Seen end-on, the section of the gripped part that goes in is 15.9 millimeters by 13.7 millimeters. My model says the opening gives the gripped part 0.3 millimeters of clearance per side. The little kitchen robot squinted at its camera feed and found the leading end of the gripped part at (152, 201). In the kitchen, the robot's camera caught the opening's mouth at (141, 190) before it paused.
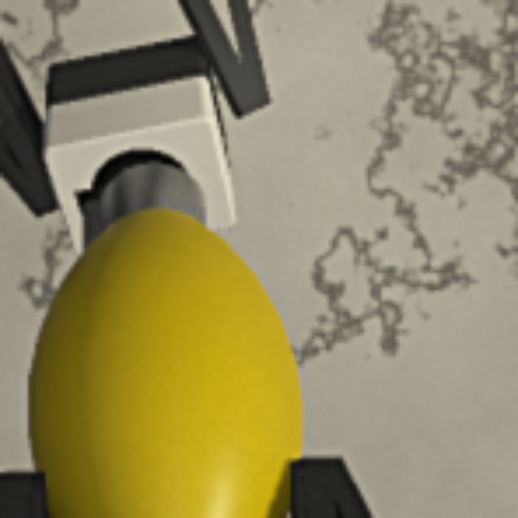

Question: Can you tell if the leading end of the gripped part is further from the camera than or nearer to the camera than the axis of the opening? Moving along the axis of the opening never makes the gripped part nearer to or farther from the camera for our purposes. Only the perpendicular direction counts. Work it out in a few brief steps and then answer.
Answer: Tip at (152, 201), opening at (141, 190)
Gap along the axis ≈ 13.0 mm
Pushed straight in, it lands at (149, 146)
Its miss has a component of 43.3 px nearer to the camera
Scale that way ≈ 5.91 px/mm
Offset = 43.3 / 5.91 = 7.3 mm
Final answer: nearer
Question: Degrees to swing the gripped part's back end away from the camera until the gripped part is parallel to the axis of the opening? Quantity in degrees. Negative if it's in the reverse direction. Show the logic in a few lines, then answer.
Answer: Tip at (152, 201)
50 mm back along its center line: (171, 502)
If it were straight, that would be at (167, 476)
The difference has a component of 27.3 px further from the camera
At about 6.52 px/mm, that's 27.3 / 6.52 = 4.2 mm
Its back end leans asin(4.2 / 50) = 5° that way, so its tip points nearer to the camera
Final answer: -5
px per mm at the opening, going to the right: 7.1
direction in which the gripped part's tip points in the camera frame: [-0.08, -0.67, 0.73]
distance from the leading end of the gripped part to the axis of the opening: 7.5 mm
